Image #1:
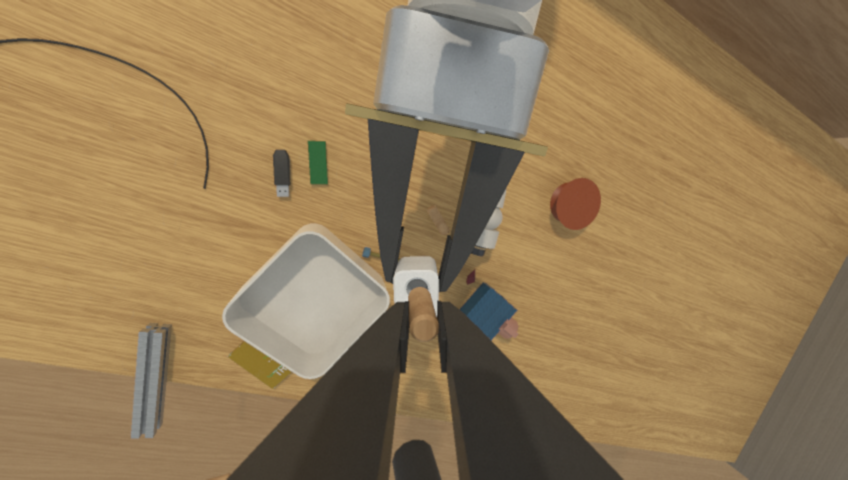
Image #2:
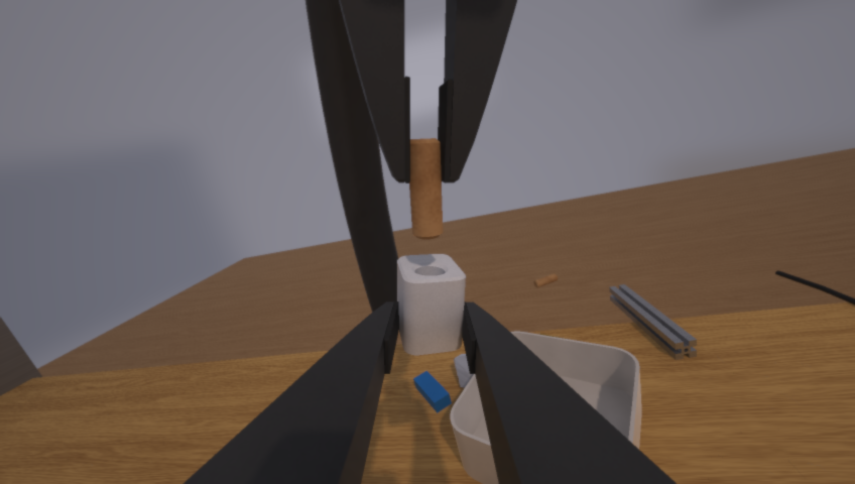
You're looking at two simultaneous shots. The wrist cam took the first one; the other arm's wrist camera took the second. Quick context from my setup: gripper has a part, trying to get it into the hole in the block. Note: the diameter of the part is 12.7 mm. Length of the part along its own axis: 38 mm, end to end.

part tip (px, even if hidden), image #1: [419, 297]
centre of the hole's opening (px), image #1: [417, 290]
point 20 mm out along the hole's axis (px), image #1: [416, 303]
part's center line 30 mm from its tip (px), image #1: [423, 321]
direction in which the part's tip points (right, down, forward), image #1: [-0.08, -0.17, 0.98]
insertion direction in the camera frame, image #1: [-0.01, -0.18, 0.98]
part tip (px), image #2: [427, 235]
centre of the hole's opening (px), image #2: [429, 268]
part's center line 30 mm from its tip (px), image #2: [424, 161]
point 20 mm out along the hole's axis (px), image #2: [430, 223]
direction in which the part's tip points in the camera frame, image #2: [0.04, 0.95, 0.30]
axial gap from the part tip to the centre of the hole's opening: 15.2 mm
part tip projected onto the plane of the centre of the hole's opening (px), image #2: [427, 270]
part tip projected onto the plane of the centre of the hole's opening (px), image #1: [419, 287]
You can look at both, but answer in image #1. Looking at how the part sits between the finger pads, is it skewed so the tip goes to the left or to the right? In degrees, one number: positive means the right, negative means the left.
-4
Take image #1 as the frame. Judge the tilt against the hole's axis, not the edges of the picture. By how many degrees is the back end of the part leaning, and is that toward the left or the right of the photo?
4°, toward the right.
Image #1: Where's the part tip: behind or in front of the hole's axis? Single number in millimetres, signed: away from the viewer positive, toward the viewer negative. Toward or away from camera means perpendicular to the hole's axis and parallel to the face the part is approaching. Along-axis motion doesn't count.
-1.4
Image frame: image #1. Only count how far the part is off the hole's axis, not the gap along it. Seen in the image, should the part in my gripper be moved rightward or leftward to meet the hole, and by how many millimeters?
Leftward, 1.4 mm
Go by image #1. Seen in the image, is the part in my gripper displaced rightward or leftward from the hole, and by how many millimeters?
Rightward, 1.4 mm
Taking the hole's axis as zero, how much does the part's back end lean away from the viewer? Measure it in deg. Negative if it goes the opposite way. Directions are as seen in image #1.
-1
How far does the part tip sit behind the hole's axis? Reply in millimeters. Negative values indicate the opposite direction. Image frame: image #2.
-1.7
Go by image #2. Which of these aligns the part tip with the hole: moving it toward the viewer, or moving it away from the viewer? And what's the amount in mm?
away, 1.7 mm
